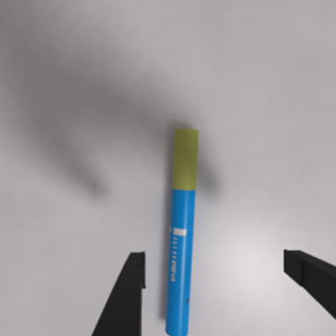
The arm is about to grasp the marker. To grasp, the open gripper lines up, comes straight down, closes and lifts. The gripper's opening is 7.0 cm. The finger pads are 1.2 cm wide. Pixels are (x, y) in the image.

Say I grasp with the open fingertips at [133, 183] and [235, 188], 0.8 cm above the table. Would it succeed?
Yes.
